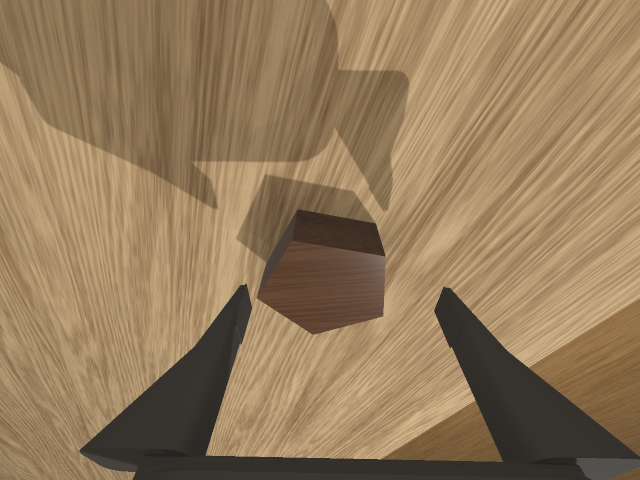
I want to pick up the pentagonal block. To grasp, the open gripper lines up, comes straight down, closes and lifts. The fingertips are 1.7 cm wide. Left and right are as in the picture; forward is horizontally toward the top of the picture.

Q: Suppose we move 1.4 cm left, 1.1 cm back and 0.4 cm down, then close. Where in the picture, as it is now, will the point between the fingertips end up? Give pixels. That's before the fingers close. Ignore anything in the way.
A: (314, 307)

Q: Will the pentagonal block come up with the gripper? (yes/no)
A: no

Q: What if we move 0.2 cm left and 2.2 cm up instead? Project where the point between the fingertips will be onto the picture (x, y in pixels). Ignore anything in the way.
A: (340, 340)
